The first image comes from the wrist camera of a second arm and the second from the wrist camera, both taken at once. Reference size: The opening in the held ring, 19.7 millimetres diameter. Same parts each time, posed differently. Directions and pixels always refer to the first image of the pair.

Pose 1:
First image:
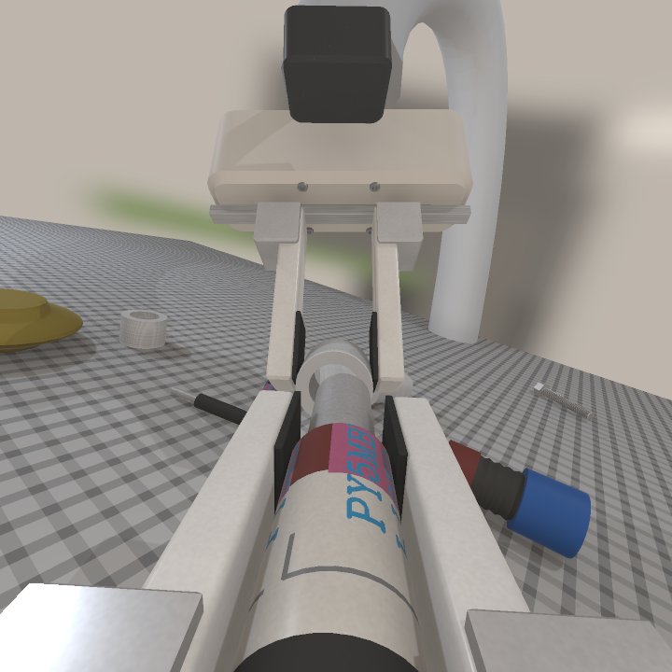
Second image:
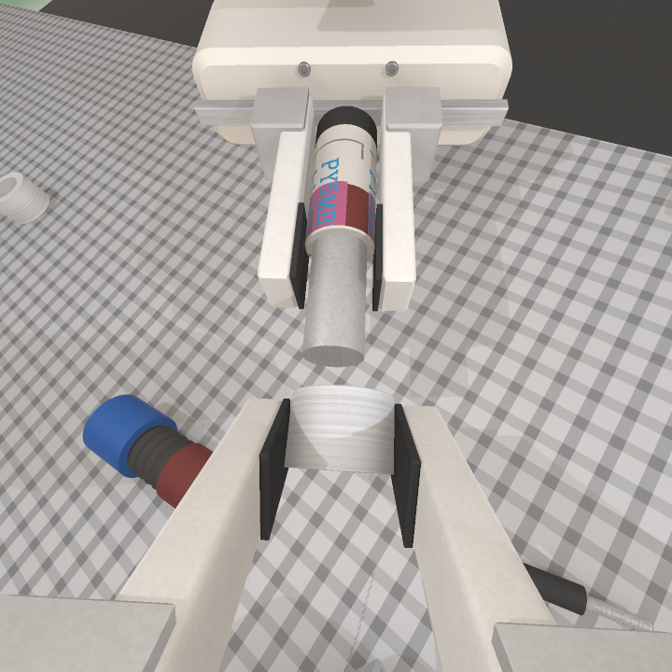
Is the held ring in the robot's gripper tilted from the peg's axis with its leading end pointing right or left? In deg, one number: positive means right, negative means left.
-0.9
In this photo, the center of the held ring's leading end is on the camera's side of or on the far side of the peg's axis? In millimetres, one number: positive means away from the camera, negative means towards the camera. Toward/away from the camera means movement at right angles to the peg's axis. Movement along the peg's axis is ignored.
1.4
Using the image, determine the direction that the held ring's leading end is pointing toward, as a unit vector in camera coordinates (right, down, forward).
[-0.04, 0.20, -0.98]
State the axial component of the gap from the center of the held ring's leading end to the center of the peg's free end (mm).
11.7

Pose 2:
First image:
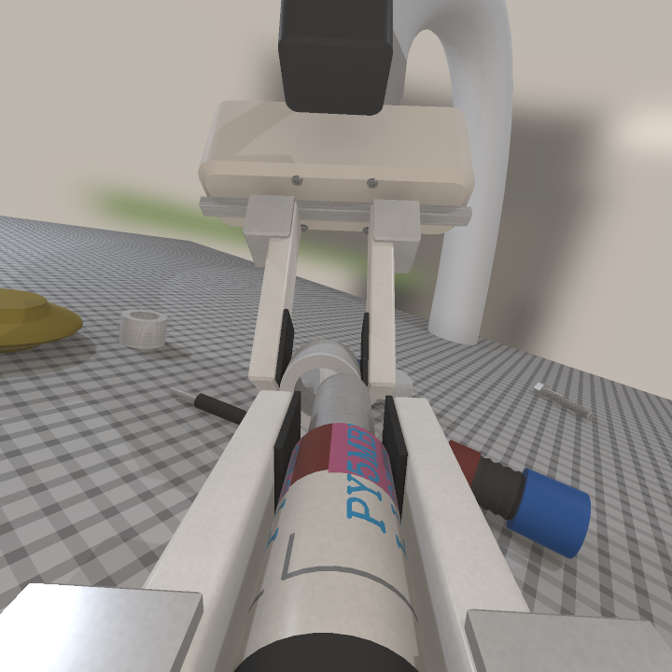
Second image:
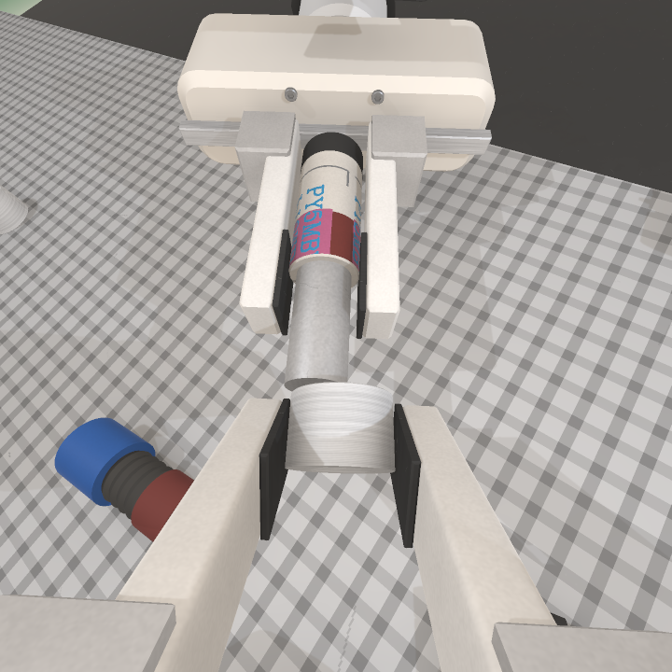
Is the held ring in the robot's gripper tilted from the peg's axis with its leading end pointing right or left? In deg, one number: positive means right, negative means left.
0.9
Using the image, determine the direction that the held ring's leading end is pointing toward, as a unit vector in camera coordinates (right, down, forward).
[-0.01, 0.24, -0.97]
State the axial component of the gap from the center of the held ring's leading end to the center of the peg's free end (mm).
2.3

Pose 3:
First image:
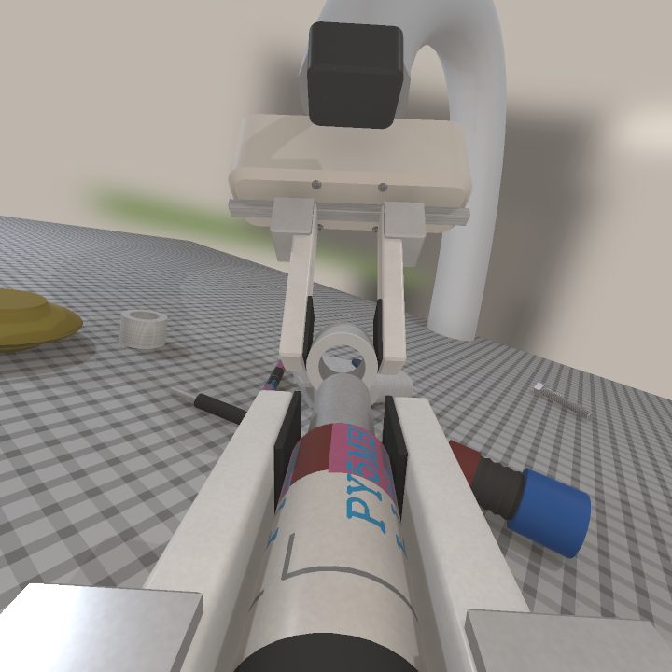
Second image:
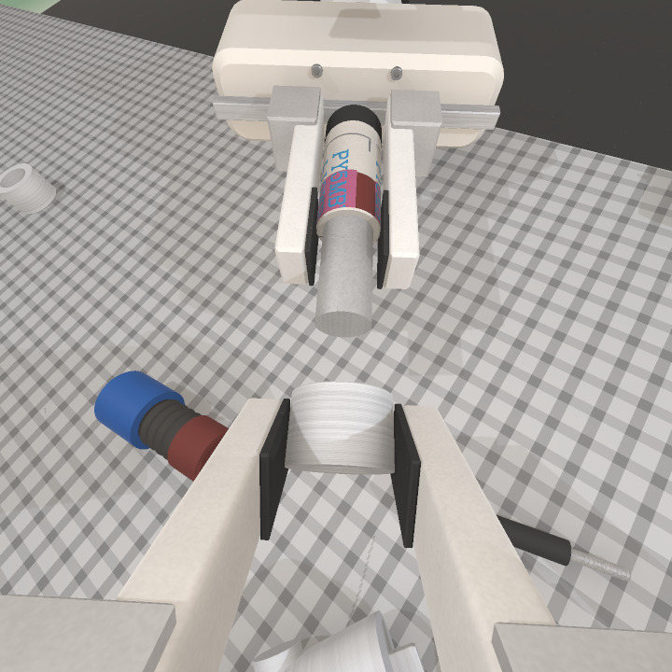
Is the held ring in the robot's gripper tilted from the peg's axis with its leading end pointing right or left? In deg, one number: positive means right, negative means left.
0.5
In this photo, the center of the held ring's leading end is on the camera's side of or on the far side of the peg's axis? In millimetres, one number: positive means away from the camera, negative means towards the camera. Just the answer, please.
-2.6
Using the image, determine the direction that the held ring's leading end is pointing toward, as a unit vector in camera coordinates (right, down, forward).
[-0.02, 0.24, -0.97]
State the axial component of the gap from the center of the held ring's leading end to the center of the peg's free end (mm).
25.1

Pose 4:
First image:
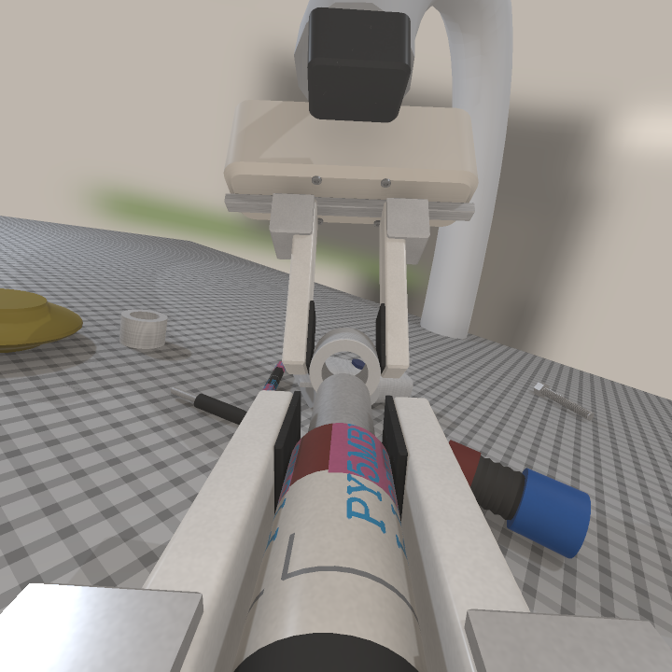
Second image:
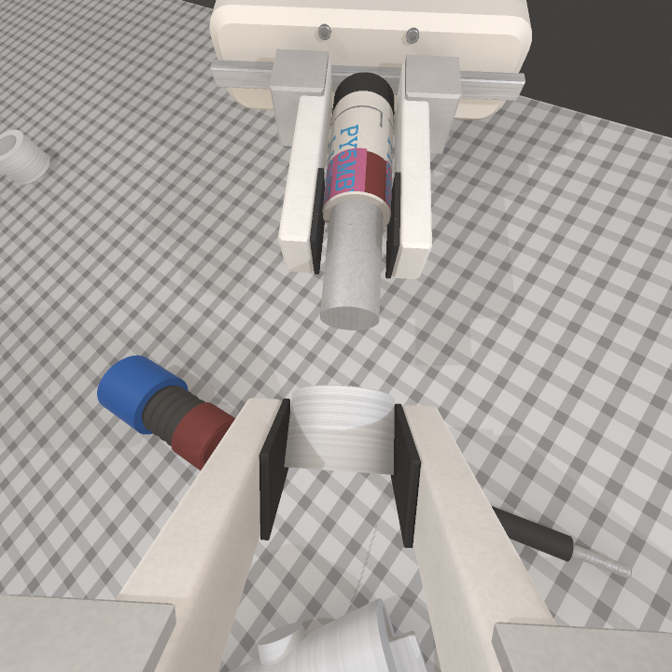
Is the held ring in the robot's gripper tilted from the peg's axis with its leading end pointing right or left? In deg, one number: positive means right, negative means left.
0.3
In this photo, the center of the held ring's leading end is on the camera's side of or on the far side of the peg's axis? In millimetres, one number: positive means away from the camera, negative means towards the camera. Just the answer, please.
0.0
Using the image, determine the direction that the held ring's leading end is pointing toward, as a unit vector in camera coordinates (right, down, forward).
[-0.03, 0.25, -0.97]
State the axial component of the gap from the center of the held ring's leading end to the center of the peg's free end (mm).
24.9

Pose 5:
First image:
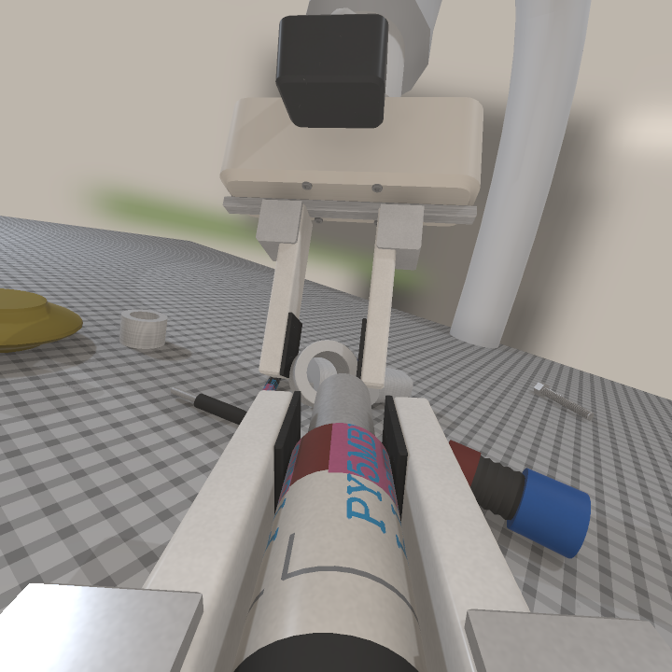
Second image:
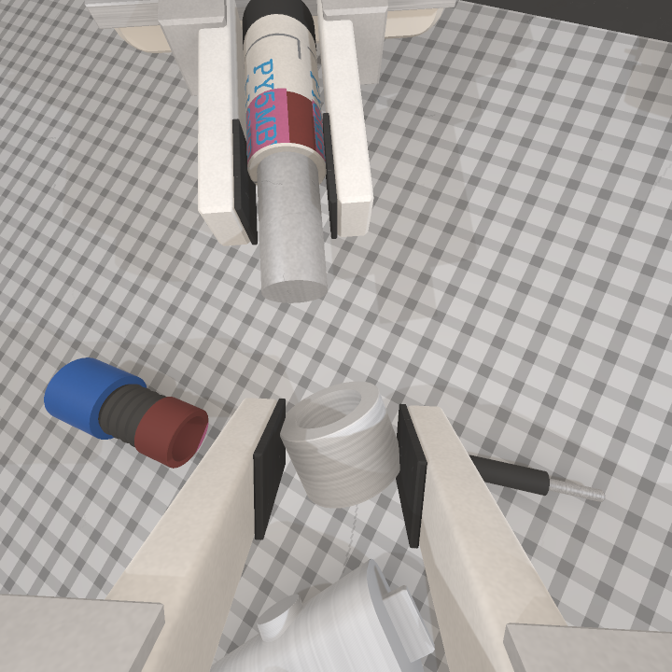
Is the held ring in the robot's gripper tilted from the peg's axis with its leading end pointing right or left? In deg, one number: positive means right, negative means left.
14.7
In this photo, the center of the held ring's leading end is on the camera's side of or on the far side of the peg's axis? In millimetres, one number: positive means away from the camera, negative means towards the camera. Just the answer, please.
3.6
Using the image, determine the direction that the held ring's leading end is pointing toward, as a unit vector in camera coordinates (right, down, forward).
[0.27, -0.20, -0.94]
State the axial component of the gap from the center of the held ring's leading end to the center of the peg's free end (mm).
33.4

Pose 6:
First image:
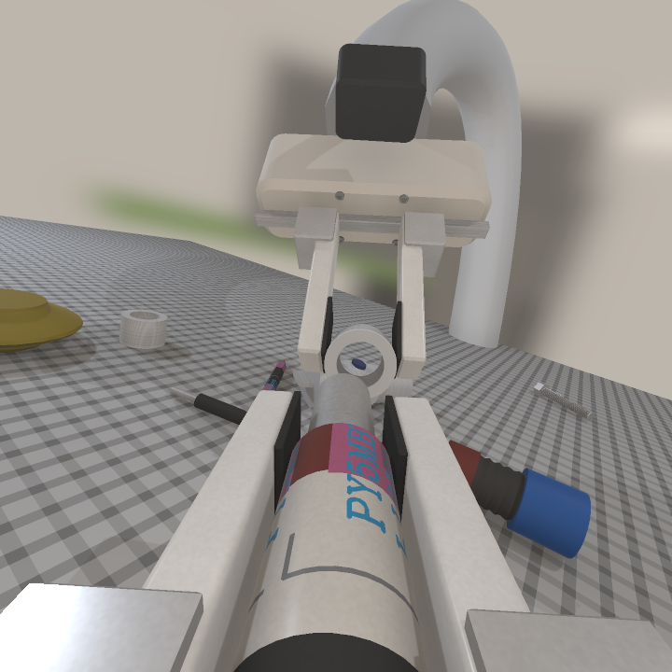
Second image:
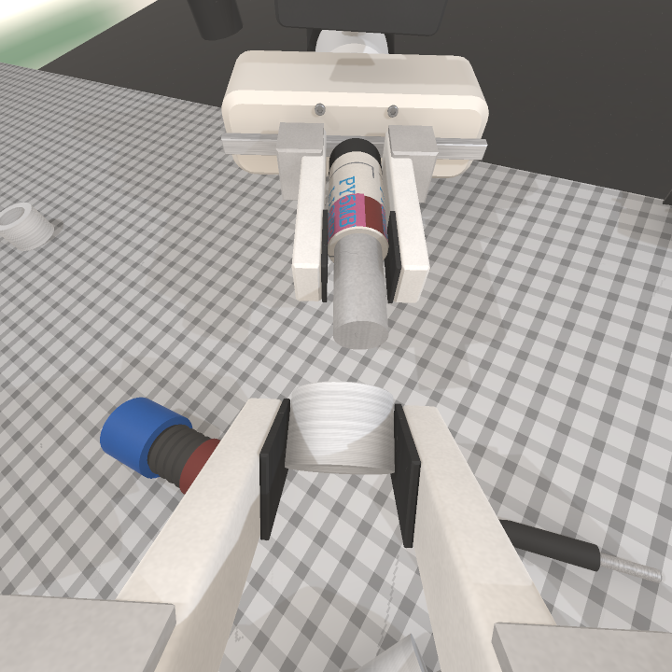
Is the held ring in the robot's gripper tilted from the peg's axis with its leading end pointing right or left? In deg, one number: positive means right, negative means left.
-1.9
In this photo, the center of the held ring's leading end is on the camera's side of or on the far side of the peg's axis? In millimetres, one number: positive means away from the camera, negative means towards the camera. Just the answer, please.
-4.1
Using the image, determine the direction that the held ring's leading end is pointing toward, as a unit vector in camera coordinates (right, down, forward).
[-0.07, 0.13, -0.99]
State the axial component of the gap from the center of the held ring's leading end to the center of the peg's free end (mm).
23.7
